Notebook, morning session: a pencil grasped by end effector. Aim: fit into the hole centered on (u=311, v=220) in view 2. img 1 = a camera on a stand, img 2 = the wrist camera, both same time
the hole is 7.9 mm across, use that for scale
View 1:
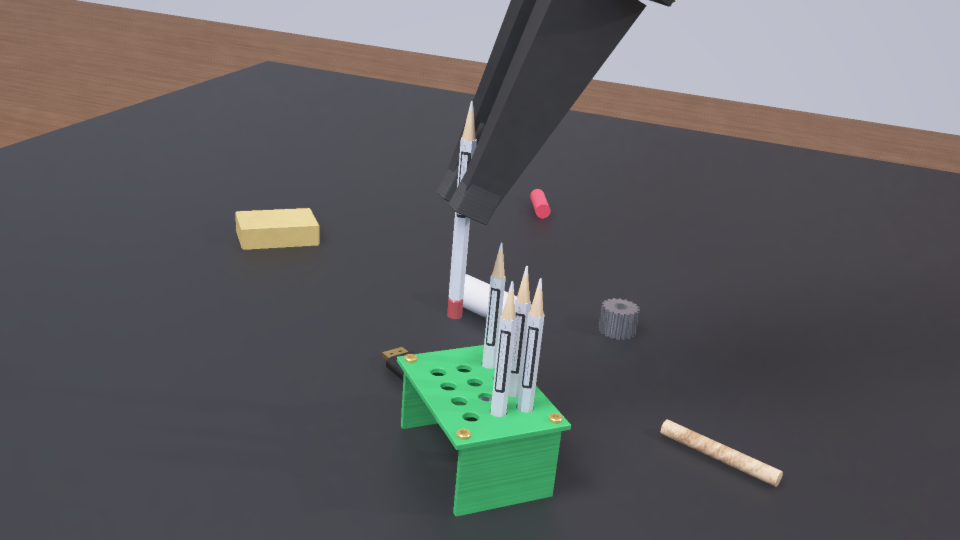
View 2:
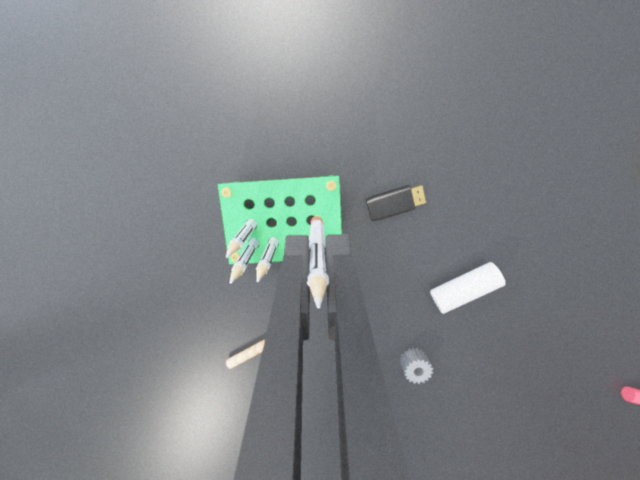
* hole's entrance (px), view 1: (464, 368)
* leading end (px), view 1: (454, 317)
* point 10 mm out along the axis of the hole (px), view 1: (465, 350)
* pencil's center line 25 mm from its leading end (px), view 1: (458, 271)
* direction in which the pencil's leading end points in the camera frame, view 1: [-0.08, 0.91, 0.40]
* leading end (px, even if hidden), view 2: (317, 221)
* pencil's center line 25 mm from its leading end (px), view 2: (317, 232)
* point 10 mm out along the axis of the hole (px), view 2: (311, 224)
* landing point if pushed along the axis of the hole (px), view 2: (317, 212)
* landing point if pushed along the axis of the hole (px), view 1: (450, 365)
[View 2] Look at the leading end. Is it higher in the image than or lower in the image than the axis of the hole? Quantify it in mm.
6.1 mm higher
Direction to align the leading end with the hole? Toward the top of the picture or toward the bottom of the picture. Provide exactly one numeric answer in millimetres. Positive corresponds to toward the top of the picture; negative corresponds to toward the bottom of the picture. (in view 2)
-6.1
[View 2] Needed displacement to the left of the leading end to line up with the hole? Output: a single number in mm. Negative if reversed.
3.7
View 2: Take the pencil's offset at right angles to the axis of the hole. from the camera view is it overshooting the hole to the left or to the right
to the right
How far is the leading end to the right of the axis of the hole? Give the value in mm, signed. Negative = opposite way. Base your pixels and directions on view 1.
-7.0
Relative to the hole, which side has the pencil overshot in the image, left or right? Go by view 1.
Left
